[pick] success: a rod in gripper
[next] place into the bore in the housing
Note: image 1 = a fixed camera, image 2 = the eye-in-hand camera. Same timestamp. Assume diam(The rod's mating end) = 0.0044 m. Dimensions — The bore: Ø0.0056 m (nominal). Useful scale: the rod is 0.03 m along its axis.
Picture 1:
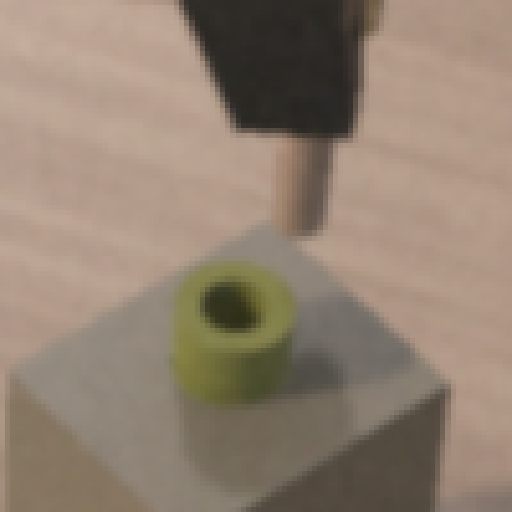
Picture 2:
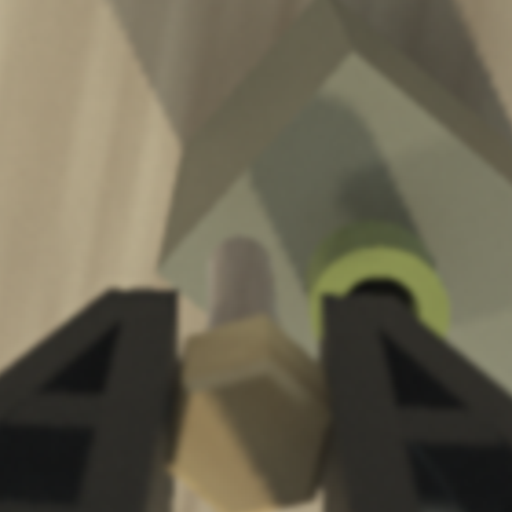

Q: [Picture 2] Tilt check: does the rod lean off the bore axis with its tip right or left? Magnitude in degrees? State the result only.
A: Left, 1.5°
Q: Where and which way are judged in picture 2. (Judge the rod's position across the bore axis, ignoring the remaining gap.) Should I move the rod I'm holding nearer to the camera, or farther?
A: I should move it farther.
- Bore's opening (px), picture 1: (234, 306)
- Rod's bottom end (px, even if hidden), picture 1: (297, 222)
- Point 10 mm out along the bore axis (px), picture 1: (241, 217)
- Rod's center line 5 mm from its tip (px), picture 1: (302, 179)
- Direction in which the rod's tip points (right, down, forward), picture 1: [-0.07, 0.56, 0.82]
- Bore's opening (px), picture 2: (379, 314)
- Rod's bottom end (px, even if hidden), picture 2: (240, 264)
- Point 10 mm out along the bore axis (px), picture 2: (394, 369)
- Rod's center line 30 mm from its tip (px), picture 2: (249, 442)
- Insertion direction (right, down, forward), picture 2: [0.13, -0.14, 0.98]
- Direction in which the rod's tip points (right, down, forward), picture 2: [0.11, -0.12, 0.99]
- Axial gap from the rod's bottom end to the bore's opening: 0.2 mm
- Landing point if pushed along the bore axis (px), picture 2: (240, 263)
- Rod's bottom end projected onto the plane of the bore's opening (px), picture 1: (297, 224)
